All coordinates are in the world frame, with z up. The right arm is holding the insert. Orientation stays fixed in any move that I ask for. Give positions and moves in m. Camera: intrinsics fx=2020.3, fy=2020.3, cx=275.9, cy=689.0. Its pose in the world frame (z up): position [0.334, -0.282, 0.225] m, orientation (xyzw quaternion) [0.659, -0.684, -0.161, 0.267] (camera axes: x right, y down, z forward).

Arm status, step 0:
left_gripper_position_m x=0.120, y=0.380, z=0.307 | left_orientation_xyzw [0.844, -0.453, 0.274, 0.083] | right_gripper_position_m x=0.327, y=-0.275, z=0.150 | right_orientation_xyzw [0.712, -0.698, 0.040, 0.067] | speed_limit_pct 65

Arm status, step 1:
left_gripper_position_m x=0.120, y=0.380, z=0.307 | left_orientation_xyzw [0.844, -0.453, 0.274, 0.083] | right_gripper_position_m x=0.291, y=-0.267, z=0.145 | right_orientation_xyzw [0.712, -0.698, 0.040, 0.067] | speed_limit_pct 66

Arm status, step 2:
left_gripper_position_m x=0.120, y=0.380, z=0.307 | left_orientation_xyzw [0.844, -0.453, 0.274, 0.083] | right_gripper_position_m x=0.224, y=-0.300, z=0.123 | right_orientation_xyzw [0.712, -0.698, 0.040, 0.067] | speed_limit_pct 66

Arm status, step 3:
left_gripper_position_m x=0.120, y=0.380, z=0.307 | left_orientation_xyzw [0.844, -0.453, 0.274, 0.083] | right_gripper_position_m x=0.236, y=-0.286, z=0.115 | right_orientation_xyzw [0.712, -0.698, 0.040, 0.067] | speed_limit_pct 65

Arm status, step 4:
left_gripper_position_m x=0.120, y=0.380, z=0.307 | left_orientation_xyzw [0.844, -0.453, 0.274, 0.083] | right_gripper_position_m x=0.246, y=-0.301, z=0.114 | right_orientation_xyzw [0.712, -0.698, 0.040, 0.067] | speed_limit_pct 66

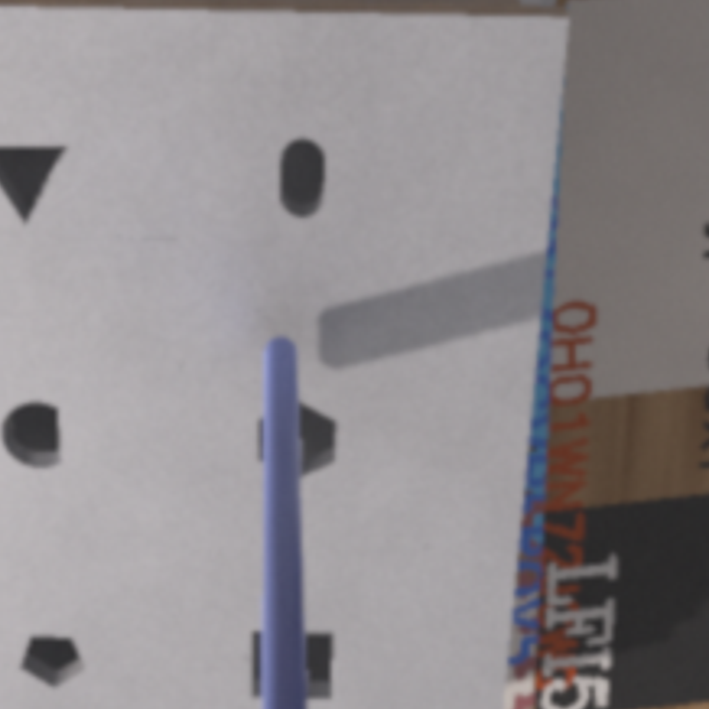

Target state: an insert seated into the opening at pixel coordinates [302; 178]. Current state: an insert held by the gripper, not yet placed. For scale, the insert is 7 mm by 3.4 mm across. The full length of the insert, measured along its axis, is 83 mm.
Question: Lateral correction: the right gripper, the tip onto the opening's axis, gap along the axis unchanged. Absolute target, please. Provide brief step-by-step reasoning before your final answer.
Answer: Now at x=0.246, y=-0.301, z=0.114
Move by x=0.018, y=-0.002, z=0.000
x: 0.246 + 0.018 = 0.264
y: -0.301 - 0.002 = -0.303
z: 0.114 + 0.000 = 0.114
Answer: x=0.264, y=-0.303, z=0.114
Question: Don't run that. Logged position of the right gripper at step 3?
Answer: x=0.236, y=-0.286, z=0.115
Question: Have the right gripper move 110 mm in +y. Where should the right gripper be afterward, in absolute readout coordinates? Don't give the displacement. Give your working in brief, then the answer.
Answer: Now at x=0.246, y=-0.301, z=0.114
Move by x=0.000, y=0.110, z=0.000
x: 0.246 + 0.000 = 0.246
y: -0.301 + 0.110 = -0.191
z: 0.114 + 0.000 = 0.114
Answer: x=0.246, y=-0.191, z=0.114
